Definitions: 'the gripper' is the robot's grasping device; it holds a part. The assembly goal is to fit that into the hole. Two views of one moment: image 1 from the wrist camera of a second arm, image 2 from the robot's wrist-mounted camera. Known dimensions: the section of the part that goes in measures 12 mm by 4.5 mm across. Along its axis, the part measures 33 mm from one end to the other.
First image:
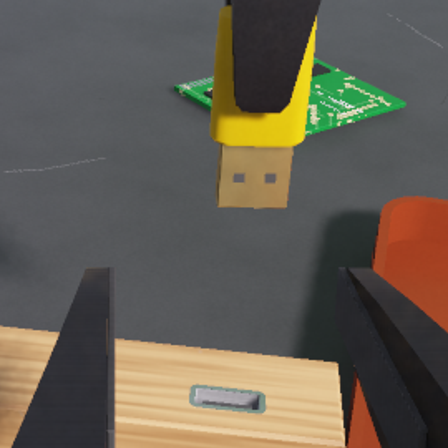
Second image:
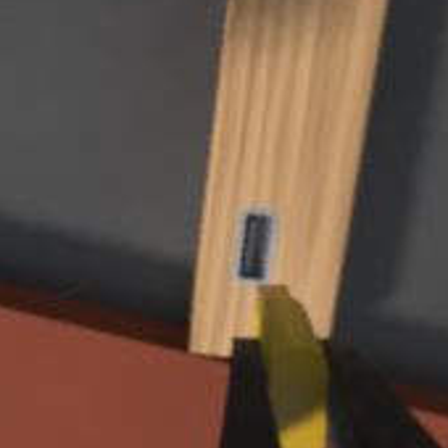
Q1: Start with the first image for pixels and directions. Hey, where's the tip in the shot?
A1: (250, 202)
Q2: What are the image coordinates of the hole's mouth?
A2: (227, 399)
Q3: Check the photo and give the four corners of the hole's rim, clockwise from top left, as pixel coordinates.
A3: (195, 387), (259, 394), (259, 410), (194, 403)
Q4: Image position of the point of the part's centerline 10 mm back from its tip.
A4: (255, 149)
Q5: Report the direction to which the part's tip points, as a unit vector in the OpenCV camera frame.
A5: [-0.02, 0.84, 0.54]
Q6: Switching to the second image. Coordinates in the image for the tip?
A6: (271, 322)
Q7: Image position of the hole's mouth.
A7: (255, 247)
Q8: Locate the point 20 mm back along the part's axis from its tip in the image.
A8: (285, 368)
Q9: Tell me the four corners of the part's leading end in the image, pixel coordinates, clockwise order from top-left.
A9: (257, 284), (287, 284), (284, 360), (255, 360)
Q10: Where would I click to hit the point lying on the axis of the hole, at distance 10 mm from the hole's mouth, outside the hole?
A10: (258, 263)
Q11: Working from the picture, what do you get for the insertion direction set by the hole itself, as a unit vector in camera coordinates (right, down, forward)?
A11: [0.01, -0.40, 0.92]
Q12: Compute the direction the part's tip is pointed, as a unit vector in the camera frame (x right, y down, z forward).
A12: [-0.02, -0.36, 0.93]
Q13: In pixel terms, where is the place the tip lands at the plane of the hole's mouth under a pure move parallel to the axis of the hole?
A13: (255, 242)
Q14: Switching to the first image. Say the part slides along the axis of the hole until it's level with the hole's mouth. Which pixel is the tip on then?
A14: (222, 398)
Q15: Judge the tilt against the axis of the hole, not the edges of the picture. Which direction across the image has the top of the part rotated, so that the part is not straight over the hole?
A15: Left
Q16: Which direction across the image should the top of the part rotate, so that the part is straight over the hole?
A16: Right
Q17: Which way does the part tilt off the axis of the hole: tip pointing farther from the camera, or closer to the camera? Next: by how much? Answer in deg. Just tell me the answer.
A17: 1° closer
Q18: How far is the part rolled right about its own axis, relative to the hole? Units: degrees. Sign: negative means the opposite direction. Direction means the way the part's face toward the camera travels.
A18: +6
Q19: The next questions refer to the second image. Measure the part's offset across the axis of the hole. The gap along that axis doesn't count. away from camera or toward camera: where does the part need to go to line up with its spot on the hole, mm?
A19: away from camera, 1.0 mm
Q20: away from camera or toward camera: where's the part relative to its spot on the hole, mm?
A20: toward camera, 1.0 mm
